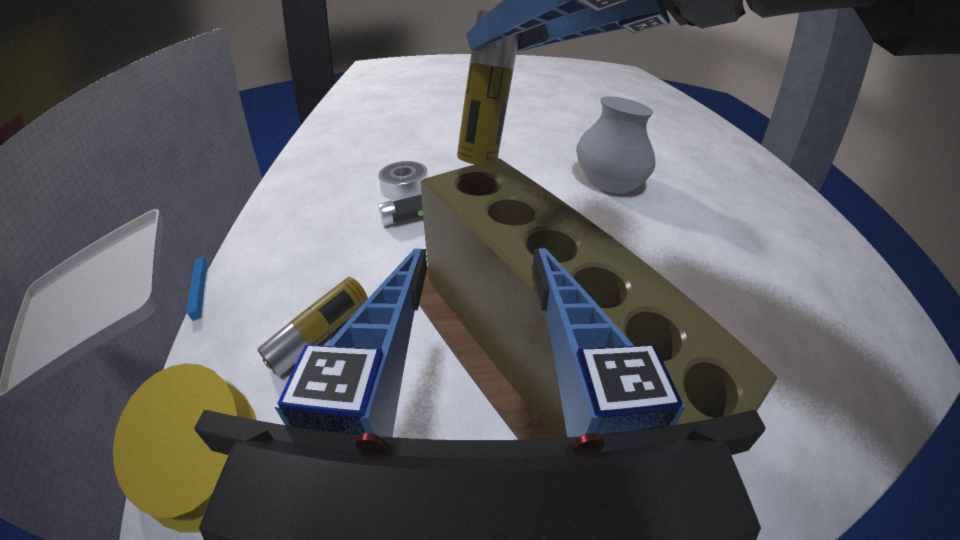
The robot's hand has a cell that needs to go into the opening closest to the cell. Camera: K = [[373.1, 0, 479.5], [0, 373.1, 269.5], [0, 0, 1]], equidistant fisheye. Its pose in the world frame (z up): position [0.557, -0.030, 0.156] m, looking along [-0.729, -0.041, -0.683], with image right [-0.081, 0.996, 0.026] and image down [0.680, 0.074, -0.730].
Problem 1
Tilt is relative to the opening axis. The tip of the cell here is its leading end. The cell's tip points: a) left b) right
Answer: a
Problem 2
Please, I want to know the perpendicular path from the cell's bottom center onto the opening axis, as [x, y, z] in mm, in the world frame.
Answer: [4.8, 1.3, 0.0]
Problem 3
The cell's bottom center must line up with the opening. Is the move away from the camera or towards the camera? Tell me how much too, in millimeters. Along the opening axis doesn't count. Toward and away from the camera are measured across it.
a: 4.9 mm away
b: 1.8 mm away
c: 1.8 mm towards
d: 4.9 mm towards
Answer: d
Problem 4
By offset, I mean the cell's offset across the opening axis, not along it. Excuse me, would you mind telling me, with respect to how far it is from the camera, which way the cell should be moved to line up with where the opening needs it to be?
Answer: Nearer the camera
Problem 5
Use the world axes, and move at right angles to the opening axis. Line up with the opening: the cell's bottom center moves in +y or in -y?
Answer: +y
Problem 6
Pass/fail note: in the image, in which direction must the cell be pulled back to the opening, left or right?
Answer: Right
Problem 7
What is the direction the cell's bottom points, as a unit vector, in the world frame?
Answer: [0.15, -0.11, -0.98]
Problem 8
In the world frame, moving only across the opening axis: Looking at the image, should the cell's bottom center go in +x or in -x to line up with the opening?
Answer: +x
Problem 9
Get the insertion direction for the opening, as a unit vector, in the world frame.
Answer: [0.00, 0.00, -1.00]
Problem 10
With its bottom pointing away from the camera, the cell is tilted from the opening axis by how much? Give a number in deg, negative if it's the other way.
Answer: -8
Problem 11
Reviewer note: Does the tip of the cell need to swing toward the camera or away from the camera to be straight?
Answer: The tip needs to swing 8° away from the camera.
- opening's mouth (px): [478, 183]
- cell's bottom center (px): [476, 158]
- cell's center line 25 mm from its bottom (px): [485, 104]
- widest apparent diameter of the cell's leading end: 41 px
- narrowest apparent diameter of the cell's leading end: 12 px
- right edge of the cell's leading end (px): [497, 161]
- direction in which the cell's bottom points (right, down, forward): [-0.15, 0.81, 0.56]
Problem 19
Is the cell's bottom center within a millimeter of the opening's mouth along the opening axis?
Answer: no
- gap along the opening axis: 9.9 mm
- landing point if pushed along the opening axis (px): [476, 177]
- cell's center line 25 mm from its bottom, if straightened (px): [478, 106]
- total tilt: 11°
